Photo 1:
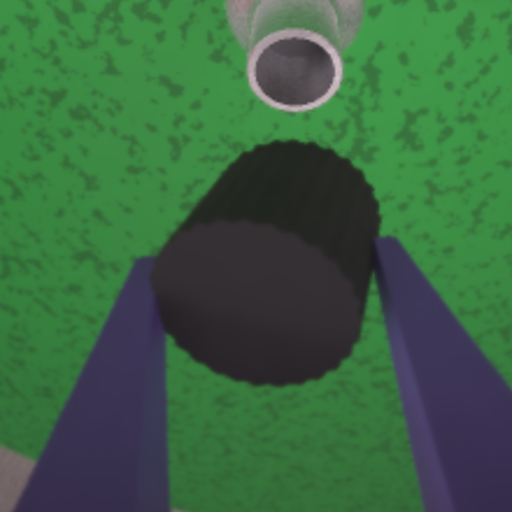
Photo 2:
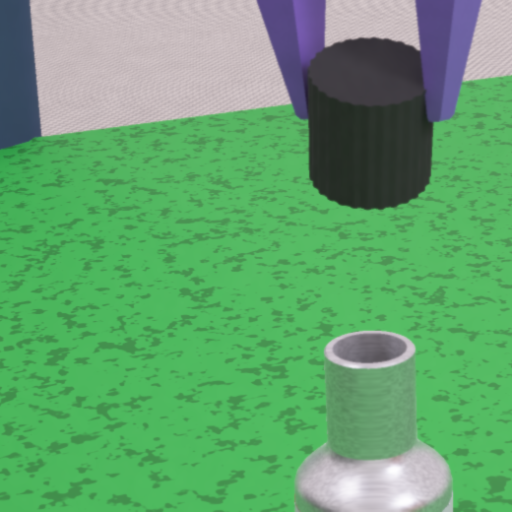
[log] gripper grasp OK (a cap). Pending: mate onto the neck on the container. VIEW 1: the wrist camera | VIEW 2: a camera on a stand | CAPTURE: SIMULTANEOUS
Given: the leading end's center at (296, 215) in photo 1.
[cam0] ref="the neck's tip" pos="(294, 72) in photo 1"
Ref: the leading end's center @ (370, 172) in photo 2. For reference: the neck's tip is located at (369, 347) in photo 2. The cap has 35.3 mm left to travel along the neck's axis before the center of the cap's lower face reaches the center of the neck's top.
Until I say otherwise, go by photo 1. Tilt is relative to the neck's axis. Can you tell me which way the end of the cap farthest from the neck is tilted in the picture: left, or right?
Left

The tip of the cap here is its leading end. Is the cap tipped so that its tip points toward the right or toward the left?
Its tip points toward the right.

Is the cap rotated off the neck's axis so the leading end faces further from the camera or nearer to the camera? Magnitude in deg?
further, 15°

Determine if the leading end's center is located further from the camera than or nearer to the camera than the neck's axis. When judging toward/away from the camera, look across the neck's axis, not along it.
further
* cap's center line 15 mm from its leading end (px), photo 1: (269, 272)
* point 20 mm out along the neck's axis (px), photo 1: (294, 137)
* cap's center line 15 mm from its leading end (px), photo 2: (371, 107)
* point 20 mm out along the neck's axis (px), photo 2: (367, 252)
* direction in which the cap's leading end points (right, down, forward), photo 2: [-0.05, 0.79, 0.61]
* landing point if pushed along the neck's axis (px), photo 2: (374, 343)
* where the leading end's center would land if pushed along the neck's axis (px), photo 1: (296, 83)

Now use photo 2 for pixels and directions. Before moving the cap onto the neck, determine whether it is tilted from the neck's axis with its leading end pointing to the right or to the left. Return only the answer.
left

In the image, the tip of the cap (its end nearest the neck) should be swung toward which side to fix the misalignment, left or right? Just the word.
right
